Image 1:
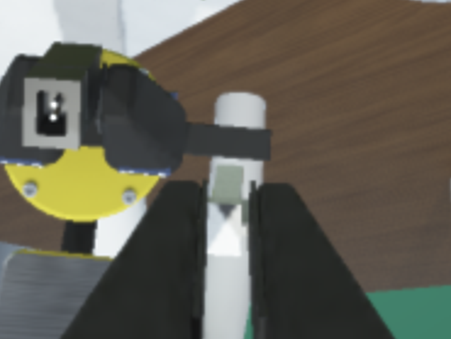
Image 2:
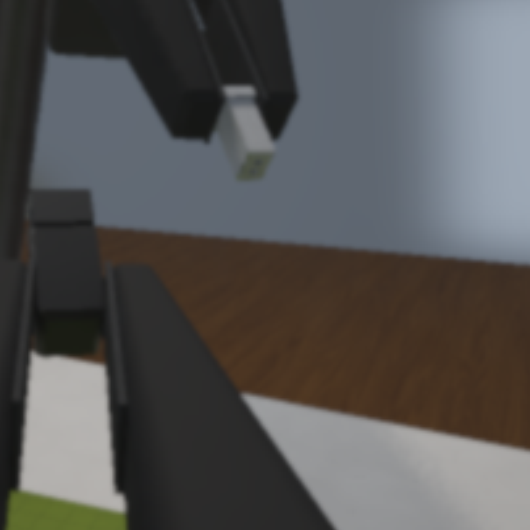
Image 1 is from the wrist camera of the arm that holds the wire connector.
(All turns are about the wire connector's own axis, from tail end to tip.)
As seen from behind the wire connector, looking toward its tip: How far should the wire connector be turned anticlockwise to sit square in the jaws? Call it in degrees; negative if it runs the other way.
0
